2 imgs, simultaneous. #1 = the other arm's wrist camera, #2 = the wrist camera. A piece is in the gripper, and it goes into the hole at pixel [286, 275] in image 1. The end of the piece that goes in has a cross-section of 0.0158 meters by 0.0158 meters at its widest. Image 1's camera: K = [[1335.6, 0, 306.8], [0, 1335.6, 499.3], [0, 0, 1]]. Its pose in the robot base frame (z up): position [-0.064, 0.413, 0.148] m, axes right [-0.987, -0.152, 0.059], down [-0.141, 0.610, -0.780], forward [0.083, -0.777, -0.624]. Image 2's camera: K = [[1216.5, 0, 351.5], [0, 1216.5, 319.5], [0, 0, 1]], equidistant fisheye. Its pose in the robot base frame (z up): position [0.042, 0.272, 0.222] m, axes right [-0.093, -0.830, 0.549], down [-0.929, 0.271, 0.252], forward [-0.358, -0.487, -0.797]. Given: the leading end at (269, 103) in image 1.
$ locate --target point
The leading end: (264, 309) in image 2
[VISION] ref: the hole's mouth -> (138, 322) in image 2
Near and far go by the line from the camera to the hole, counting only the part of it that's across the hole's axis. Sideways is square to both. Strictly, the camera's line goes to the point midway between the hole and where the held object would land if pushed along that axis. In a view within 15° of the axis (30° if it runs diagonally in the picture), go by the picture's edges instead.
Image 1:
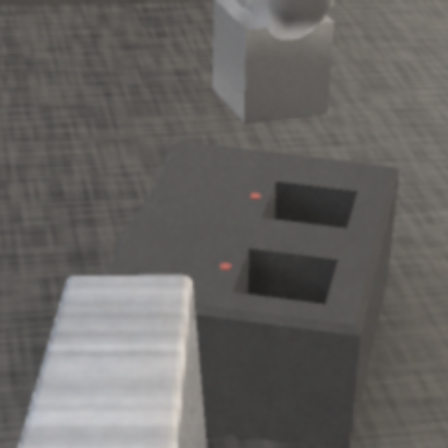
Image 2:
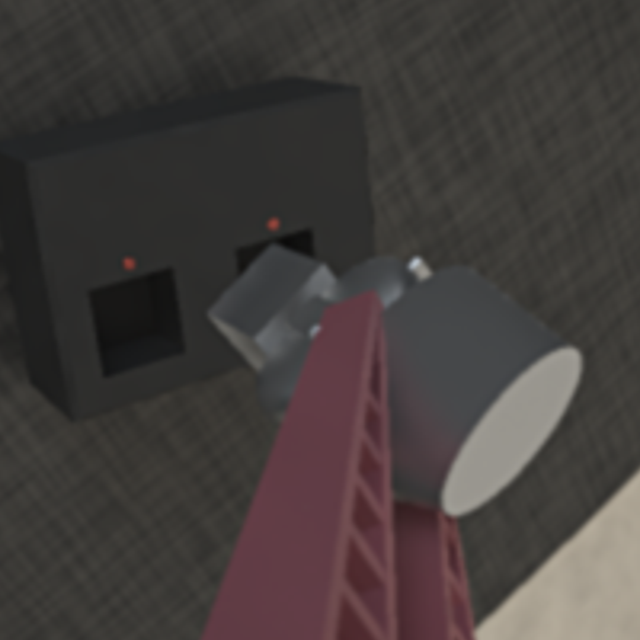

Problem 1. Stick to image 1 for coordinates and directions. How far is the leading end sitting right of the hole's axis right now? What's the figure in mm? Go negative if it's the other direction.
-4.6

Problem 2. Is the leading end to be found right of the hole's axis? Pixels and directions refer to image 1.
No

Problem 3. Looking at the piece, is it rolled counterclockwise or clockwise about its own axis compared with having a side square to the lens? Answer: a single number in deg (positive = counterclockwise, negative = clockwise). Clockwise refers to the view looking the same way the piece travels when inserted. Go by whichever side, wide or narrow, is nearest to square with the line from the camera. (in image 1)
22.6

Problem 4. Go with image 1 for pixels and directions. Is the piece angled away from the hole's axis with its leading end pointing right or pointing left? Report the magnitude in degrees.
Right, 0.1°

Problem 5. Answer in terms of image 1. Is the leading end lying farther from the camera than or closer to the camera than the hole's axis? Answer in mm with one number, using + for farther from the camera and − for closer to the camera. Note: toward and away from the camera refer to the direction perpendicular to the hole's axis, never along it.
12.7

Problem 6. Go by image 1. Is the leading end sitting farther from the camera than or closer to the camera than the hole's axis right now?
Farther

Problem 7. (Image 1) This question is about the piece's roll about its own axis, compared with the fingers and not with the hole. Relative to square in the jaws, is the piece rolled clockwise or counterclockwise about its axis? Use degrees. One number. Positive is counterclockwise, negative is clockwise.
8.5

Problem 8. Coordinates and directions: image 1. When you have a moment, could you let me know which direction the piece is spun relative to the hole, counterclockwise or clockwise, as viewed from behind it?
Counterclockwise
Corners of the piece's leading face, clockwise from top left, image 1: (215, 91), (292, 83), (324, 114), (245, 123)
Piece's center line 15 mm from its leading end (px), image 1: (272, 18)
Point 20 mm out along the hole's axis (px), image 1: (291, 174)
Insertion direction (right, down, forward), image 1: [-0.06, 0.78, 0.62]
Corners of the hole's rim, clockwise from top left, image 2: (87, 290), (173, 266), (186, 352), (103, 378)
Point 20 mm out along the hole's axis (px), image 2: (185, 352)
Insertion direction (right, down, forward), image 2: [-0.55, -0.25, 0.80]
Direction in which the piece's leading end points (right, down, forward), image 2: [-0.55, -0.25, 0.80]
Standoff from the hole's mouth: 27.5 mm
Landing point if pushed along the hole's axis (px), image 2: (191, 272)
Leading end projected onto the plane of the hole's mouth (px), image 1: (263, 241)

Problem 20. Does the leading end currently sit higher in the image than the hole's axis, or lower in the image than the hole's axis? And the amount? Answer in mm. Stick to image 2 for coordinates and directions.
Higher, 12.7 mm

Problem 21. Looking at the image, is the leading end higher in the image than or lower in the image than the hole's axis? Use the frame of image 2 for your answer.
Higher
